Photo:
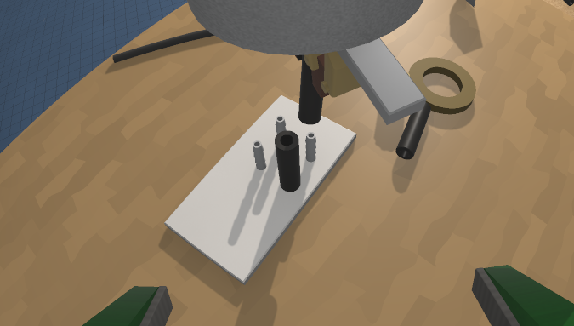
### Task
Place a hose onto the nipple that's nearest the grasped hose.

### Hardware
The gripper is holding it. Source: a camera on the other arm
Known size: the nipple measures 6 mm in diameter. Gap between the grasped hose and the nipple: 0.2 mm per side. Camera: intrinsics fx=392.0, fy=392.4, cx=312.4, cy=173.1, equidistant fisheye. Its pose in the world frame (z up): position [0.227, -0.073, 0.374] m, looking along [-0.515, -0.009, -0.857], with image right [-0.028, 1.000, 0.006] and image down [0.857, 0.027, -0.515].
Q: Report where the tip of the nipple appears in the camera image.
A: (310, 135)
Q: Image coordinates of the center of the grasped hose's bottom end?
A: (309, 117)
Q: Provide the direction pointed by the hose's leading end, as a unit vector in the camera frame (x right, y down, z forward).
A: [-0.07, 0.63, 0.77]
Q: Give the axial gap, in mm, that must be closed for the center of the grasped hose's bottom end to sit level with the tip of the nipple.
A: 12.8 mm
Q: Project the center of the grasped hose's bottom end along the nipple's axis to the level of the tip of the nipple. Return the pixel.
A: (309, 132)
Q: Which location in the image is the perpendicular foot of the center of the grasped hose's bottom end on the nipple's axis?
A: (311, 120)
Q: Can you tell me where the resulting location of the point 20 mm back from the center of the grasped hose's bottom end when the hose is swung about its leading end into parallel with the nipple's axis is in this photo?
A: (309, 90)
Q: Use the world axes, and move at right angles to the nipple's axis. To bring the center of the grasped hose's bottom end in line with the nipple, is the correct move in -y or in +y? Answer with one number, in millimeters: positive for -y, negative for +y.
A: -0.8
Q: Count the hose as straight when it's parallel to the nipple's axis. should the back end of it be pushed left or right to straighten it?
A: left
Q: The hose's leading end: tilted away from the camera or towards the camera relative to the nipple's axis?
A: towards
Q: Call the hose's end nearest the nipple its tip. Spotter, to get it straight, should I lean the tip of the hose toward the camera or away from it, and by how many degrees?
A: Away from the camera, 8°
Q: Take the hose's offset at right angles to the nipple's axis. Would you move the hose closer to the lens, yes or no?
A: Yes
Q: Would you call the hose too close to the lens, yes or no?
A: No
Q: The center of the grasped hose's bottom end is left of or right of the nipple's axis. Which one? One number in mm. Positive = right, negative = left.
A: -0.7
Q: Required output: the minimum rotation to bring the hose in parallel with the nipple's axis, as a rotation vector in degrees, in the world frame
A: [4, 8, 0]
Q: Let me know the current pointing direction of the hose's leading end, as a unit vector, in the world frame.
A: [0.14, -0.06, -0.99]
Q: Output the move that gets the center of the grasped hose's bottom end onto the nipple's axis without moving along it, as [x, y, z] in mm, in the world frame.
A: [1.8, 0.8, 0.0]
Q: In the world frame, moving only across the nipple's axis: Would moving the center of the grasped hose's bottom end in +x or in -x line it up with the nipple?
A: +x
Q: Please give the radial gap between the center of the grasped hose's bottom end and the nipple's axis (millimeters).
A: 2.0 mm
